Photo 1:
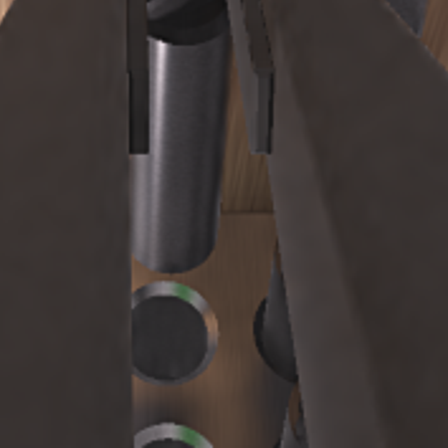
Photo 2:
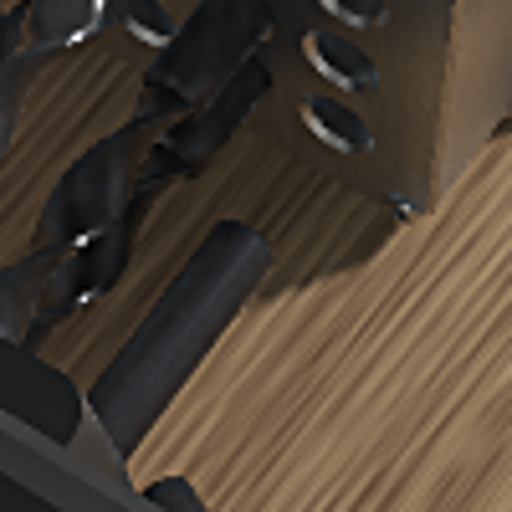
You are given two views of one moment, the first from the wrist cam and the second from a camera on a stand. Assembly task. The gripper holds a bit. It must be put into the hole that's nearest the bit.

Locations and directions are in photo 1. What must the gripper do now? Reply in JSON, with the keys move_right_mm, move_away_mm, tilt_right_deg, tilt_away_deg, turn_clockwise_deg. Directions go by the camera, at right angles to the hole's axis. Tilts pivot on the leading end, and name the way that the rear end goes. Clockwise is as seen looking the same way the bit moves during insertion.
{"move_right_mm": 0.0, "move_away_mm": -0.1, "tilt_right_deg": 0, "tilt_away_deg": 0, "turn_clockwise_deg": 0}
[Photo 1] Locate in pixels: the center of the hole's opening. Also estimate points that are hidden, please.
(165, 332)
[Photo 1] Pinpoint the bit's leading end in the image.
(170, 233)
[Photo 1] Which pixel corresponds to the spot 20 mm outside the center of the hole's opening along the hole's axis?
(168, 263)
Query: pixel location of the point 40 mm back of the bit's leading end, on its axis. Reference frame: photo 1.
(179, 49)
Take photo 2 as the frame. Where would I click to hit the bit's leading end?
(248, 240)
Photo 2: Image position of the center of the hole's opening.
(336, 124)
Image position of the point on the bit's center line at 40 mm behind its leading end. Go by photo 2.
(116, 415)
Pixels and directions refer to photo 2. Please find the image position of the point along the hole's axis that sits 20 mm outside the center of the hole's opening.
(273, 207)
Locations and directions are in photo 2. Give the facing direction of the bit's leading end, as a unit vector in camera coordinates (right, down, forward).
[0.58, -0.70, 0.42]
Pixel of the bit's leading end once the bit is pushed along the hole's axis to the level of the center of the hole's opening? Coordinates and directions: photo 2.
(336, 124)
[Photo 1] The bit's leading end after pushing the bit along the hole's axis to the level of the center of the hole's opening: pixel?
(165, 332)
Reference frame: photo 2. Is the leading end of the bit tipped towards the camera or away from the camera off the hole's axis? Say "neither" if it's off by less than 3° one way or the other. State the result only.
neither
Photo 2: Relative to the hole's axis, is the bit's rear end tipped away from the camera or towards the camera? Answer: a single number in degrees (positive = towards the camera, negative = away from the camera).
0
